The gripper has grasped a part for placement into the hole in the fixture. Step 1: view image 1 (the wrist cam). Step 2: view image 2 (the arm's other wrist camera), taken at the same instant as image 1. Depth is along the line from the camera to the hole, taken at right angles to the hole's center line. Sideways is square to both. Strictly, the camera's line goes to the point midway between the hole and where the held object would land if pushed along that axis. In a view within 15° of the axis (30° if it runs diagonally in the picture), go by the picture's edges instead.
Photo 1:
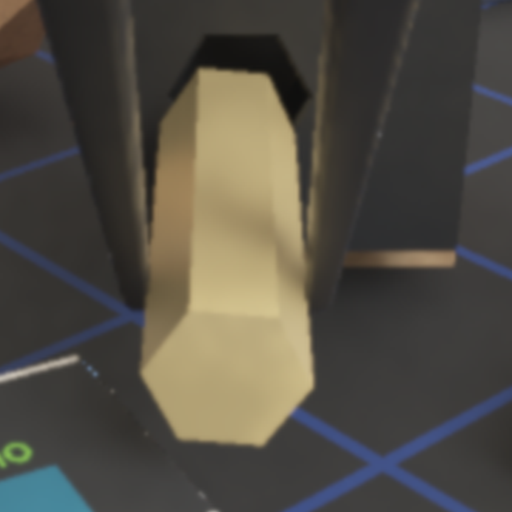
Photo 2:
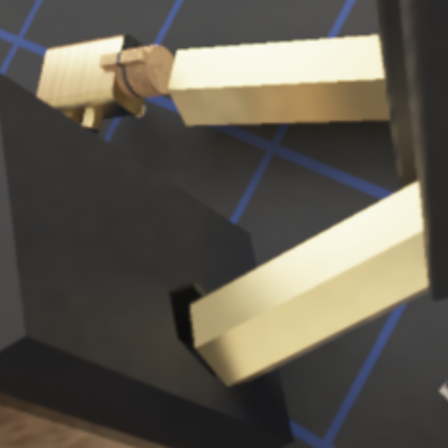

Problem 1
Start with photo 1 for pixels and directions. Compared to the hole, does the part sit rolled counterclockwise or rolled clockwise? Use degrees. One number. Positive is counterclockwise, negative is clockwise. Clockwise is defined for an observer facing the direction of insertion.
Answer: -5
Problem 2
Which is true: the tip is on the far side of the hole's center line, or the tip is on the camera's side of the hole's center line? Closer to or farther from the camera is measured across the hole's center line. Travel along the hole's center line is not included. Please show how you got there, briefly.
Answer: Photo 1: tip at [227, 128], hole at [240, 98]
Photo 2: tip at [221, 343], hole at [204, 328]
Let g be the gap along the axis, d the offset away from photo 1's camera, and s the offset to the right in photo 1
s ≈ -1.5 mm
In photo 1 it looks 3.5 mm out along the axis: 0.38 g + 0.92 d + 0.01 s = 3.5
In photo 2 it looks 1.2 mm out along the axis: 0.87 g + 0.4 d + 0.27 s = 1.2
Solving: g = 0.1 mm, d = 3.8 mm
Final answer: Far side
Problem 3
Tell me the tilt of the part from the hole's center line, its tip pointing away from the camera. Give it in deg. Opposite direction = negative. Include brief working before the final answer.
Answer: If it were straight, the part would be seen about 23° from end-on
It's seen about 23° from end-on
Its rear end leans 23 - 23 = 0°
Final answer: 0
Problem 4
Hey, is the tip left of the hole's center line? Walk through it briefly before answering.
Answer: Tip at [227, 128], hole at [240, 98]
Gap along the axis ≈ 0.2 mm
Pushed straight in, it lands at [227, 127]
Its miss has a component of 12.5 px left
Scale that way ≈ 8.2 px/mm
Offset = 12.5 / 8.2 = 1.5 mm
Final answer: Yes
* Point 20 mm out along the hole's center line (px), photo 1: [240, 170]
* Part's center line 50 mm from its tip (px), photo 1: [227, 339]
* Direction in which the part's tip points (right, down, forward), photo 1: [0.00, -0.64, 0.77]
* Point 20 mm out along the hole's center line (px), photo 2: [305, 275]
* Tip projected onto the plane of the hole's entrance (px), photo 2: [220, 343]
